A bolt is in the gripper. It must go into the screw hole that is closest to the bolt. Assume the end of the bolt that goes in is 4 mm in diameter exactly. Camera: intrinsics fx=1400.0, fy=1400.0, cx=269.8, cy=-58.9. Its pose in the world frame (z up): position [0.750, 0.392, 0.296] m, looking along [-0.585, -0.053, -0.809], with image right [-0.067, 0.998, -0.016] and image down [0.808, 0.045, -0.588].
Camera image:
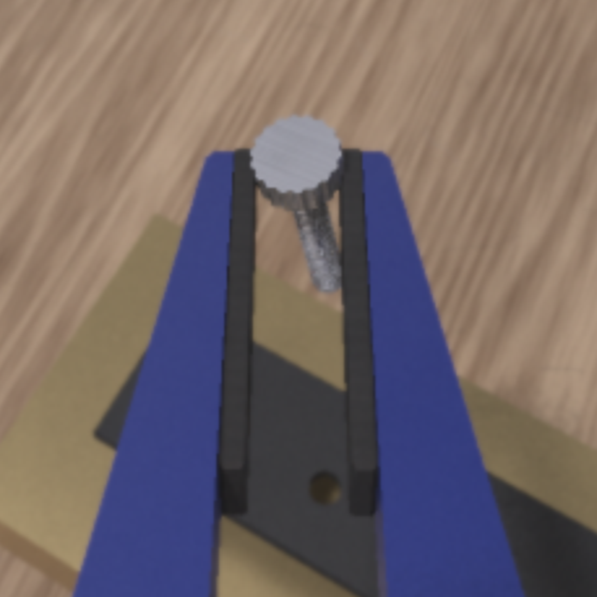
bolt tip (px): x=329, y=279
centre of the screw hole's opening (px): x=325, y=487
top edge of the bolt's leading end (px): x=328, y=264
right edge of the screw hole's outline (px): x=341, y=487
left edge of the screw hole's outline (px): x=308, y=488
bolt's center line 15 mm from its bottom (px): x=311, y=212
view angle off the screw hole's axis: 15°
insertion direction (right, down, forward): [0.02, 0.59, 0.81]
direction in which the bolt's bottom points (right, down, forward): [0.16, 0.66, 0.73]
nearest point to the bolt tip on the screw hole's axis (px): x=336, y=282
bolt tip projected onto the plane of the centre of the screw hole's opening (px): x=319, y=485
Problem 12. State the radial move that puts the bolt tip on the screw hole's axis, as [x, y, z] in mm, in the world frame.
[0.3, 0.9, 0.0]
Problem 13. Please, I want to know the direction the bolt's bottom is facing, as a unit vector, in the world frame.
[0.10, 0.15, -0.98]
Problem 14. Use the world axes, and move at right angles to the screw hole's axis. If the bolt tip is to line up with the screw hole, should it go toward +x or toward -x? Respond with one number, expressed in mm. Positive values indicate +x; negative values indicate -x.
0
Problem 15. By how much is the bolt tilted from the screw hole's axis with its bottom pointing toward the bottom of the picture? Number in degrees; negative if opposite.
6
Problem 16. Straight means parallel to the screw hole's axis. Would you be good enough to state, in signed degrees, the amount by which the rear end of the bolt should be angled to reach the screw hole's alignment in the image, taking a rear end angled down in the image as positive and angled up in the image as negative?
+6°
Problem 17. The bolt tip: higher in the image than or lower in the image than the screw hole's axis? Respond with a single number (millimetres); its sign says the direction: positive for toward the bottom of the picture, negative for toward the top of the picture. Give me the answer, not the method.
0
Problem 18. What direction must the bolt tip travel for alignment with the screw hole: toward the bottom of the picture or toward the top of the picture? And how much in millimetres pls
0 mm
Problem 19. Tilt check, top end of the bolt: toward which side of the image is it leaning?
Left
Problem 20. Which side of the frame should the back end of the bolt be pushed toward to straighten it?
Right
